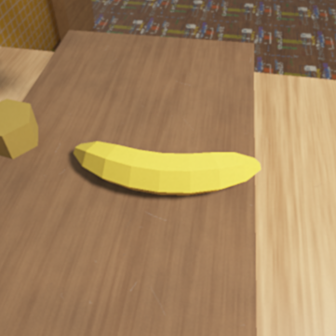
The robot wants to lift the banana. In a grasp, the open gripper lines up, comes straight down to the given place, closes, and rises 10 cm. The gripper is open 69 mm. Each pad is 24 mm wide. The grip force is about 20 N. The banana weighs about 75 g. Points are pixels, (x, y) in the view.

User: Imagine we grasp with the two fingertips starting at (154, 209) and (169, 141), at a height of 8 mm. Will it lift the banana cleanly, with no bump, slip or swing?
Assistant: Yes
